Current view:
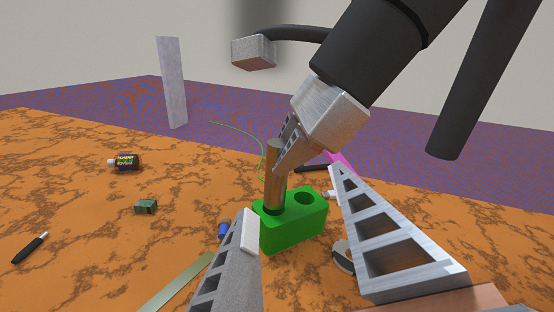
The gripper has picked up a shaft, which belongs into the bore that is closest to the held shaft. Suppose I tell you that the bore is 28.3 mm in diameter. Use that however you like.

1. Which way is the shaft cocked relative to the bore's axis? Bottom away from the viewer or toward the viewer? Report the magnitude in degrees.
0°

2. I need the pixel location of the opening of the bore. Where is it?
(273, 207)

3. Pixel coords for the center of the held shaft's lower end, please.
(274, 202)

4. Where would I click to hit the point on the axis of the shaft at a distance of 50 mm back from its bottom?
(277, 167)

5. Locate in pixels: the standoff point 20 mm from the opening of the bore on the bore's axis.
(274, 195)

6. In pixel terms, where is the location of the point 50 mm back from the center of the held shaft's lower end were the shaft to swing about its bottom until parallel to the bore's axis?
(277, 167)

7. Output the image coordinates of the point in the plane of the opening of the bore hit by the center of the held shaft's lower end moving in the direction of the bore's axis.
(273, 208)
